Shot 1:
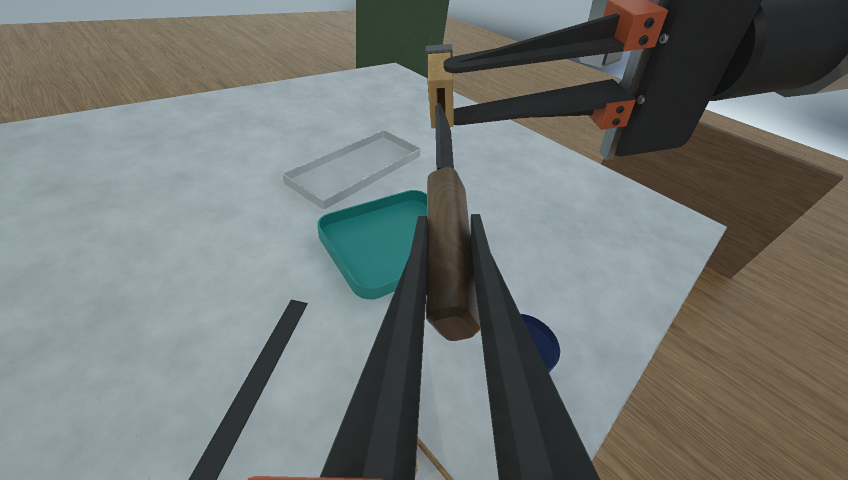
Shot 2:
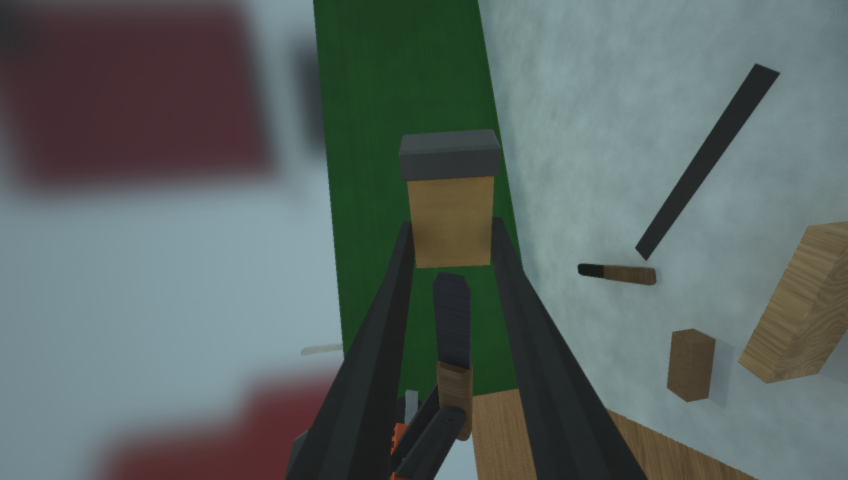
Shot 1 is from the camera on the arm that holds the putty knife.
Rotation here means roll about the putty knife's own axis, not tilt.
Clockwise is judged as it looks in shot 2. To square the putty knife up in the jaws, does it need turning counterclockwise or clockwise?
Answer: counterclockwise
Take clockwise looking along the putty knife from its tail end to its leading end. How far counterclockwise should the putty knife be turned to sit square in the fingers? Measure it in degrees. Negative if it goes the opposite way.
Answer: -21
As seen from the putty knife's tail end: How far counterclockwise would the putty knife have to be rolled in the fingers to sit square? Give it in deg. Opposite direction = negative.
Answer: -21
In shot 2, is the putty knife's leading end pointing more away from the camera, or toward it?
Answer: toward
